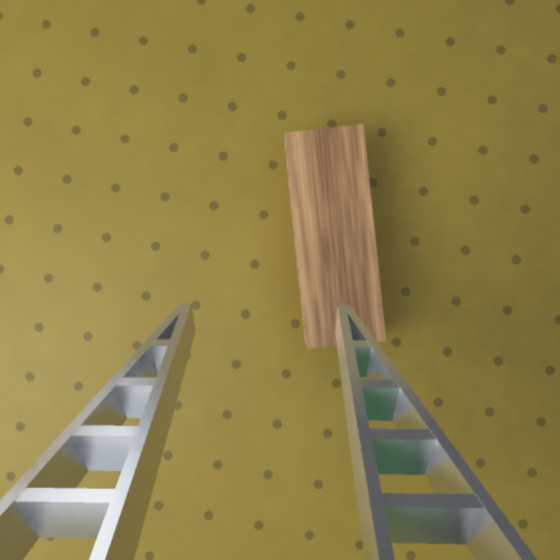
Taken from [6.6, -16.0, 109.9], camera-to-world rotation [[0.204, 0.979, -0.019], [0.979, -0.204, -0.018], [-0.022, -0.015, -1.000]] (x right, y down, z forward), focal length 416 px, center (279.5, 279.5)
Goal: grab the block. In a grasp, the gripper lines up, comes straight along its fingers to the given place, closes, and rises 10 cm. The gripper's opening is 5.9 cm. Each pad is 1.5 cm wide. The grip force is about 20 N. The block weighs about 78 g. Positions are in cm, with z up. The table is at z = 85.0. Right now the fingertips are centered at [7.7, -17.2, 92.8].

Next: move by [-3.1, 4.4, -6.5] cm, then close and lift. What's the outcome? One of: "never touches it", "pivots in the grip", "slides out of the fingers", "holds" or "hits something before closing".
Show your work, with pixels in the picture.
Open fingertips: [283, 239] and [387, 239]
Their height above the table: 1.3 cm
Way in: clear.
The fingers overlap it by 2.1 cm from their tips.
Width at the pads: 4.4 cm
Once gripped, the pads press on it about 5° from head-on.
Weight: about 78 g
Center of mass: [332, 238]
The pads can hold that.
Answer: holds
